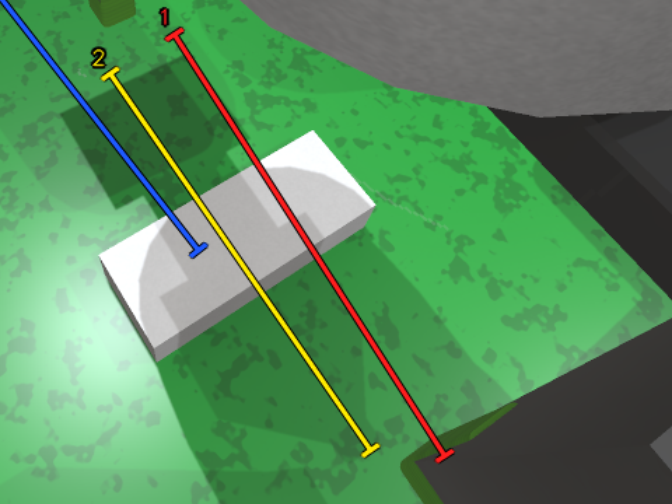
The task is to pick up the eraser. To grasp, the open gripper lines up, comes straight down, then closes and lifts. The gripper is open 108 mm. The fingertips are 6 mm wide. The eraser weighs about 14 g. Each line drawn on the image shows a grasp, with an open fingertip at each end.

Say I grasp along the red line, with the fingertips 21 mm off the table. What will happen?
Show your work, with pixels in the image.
Open fingertips: (174, 34) and (444, 455)
Way in: clear.
Between the pads: nothing. They close 8 mm short of it.
Answer: The fingers miss it, and close on air.
